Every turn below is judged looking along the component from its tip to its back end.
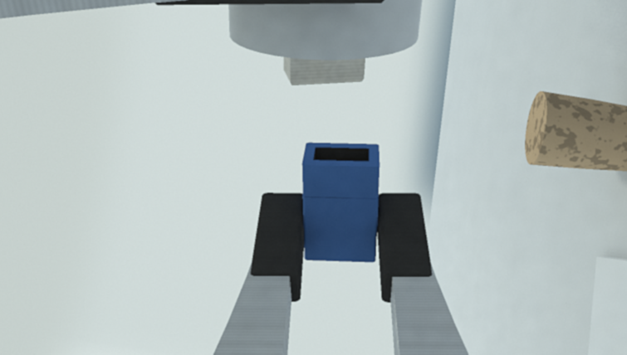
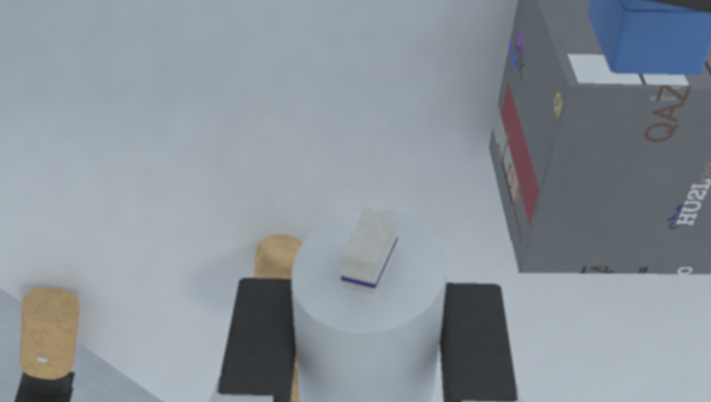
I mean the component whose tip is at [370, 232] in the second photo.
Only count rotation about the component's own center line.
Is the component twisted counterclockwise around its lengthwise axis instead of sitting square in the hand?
no
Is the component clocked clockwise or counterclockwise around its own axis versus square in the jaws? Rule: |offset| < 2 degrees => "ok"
clockwise
